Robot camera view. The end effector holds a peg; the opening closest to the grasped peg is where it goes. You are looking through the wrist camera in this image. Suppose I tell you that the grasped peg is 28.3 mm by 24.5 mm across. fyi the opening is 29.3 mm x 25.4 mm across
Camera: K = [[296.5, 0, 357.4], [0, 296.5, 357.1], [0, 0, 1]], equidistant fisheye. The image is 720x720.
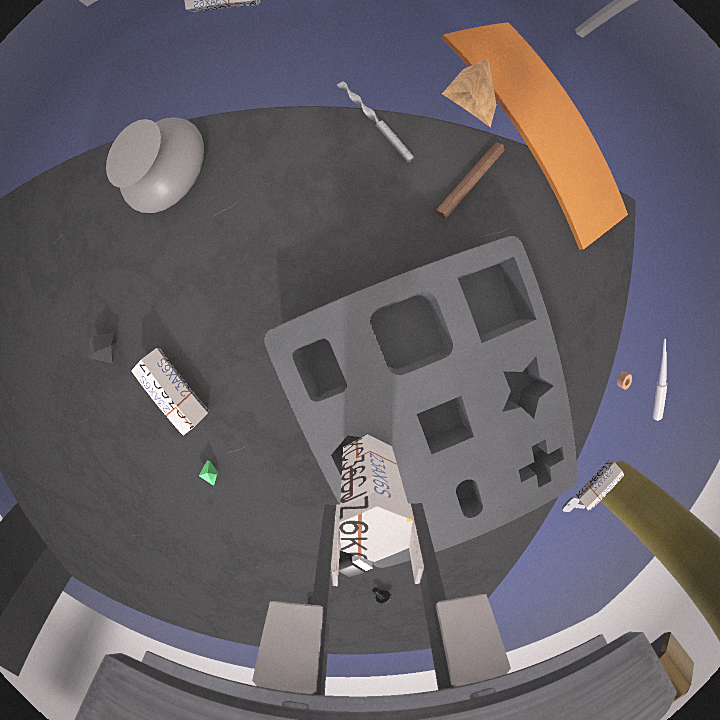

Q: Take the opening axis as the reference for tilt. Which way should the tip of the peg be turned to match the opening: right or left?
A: Right
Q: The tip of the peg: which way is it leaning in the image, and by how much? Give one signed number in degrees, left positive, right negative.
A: 4°
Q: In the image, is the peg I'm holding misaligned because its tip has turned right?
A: No
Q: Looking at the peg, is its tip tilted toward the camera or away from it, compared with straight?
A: toward
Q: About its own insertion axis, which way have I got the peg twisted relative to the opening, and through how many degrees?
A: Clockwise, through 22 degrees.
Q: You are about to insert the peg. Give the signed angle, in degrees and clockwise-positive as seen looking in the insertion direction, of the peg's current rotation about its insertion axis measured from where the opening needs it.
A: +22°
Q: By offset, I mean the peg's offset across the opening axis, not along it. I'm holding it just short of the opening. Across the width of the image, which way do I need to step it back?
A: To the left.
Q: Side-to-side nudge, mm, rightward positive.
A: -5 mm
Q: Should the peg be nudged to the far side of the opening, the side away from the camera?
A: Yes
